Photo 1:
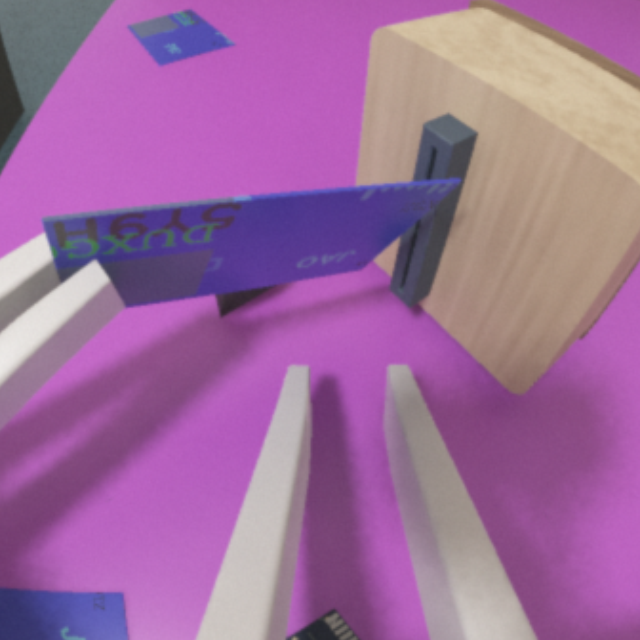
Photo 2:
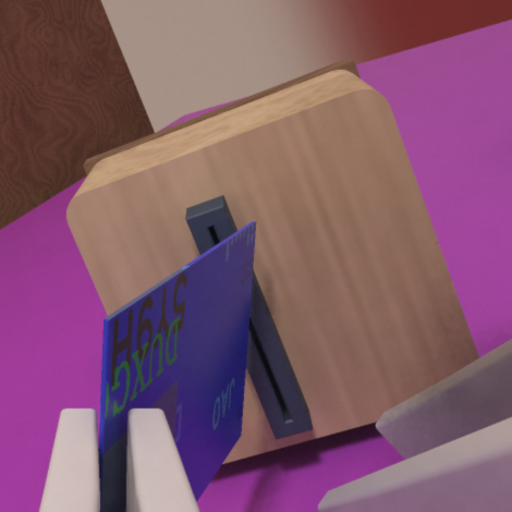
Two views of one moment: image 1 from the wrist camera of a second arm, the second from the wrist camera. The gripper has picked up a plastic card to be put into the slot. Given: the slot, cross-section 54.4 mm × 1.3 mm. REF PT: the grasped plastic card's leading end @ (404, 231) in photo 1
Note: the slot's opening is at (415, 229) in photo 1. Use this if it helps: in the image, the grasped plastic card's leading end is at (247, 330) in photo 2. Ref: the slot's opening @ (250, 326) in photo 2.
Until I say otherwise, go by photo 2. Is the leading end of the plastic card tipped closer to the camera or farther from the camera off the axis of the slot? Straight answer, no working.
Farther

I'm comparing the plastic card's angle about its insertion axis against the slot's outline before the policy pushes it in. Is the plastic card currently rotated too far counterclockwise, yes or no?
No.

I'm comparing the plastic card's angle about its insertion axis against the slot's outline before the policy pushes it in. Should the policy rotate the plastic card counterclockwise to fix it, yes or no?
Yes.

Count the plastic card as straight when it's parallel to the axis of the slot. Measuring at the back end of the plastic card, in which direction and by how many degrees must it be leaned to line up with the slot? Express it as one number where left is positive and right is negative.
-16°

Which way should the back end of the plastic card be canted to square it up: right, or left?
It should be canted right.
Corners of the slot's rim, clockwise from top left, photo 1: (431, 150), (435, 153), (402, 290), (399, 287)
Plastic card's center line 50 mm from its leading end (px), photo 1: (220, 256)
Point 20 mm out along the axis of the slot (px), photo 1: (359, 261)
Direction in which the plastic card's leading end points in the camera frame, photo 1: [0.89, -0.11, 0.45]
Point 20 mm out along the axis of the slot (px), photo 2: (253, 362)
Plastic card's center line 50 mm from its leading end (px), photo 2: (178, 405)
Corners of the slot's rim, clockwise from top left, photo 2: (209, 232), (214, 230), (289, 416), (284, 418)
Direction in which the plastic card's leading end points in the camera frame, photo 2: [0.44, -0.12, 0.89]
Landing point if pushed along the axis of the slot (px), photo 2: (246, 323)
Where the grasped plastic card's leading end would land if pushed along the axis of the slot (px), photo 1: (414, 225)

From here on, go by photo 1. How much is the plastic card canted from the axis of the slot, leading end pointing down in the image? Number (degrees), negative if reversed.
+17

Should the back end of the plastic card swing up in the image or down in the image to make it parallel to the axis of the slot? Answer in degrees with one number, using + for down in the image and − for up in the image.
+17
